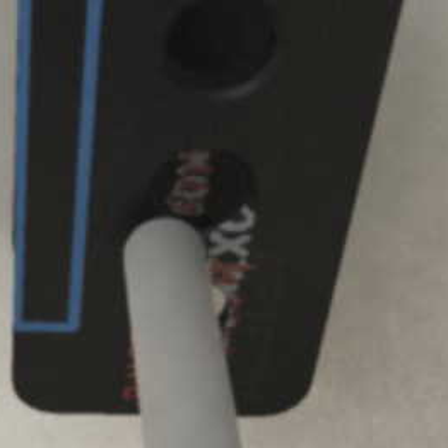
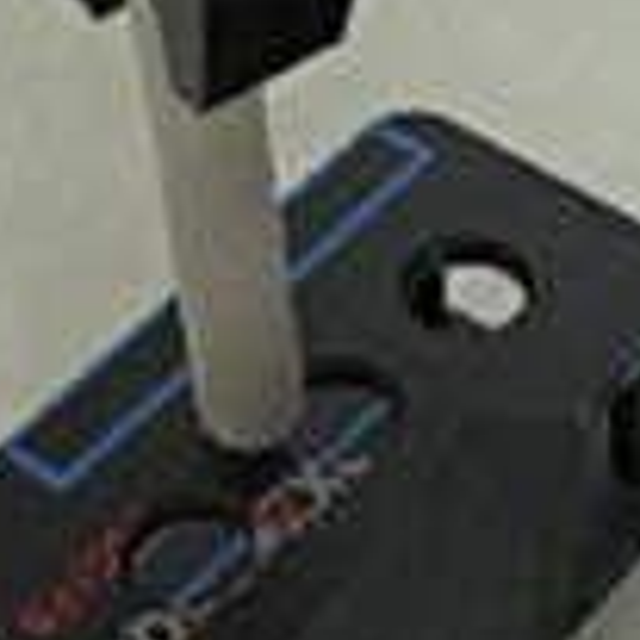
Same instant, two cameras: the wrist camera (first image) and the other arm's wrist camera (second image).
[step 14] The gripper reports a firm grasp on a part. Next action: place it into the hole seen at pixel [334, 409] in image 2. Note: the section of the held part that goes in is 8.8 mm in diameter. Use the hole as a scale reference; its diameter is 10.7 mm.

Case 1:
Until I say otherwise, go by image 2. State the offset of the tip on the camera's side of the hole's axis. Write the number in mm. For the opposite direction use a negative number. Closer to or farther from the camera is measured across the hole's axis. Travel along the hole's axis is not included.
0.9

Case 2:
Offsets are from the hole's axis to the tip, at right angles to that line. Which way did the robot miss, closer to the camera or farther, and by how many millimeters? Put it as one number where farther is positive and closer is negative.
-0.9 mm

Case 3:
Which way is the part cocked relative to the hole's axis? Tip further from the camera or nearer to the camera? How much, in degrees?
0.0°

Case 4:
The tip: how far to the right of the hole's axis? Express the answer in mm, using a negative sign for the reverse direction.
-6.7

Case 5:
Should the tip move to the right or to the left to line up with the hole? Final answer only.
right

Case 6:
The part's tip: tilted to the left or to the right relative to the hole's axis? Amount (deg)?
0.0°

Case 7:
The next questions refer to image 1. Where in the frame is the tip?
[163, 247]

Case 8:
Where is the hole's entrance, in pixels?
[201, 194]

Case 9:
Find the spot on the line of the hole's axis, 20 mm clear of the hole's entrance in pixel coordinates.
[225, 314]

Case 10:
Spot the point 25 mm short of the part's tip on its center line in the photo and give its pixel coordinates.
[186, 408]

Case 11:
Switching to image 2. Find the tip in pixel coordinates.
[253, 412]

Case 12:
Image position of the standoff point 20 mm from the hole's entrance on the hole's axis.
[314, 249]

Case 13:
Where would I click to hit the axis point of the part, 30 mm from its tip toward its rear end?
[214, 160]

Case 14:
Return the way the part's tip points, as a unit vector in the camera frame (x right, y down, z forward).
[0.00, 0.73, 0.68]

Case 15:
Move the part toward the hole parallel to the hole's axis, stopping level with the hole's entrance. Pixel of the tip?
[255, 429]

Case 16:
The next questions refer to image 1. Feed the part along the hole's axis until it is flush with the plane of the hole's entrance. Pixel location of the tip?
[161, 234]

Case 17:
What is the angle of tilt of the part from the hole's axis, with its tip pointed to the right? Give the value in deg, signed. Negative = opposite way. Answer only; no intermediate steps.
0.0

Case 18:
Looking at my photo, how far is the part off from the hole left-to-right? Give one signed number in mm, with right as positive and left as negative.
-5.1 mm

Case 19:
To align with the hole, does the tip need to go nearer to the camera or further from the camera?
nearer
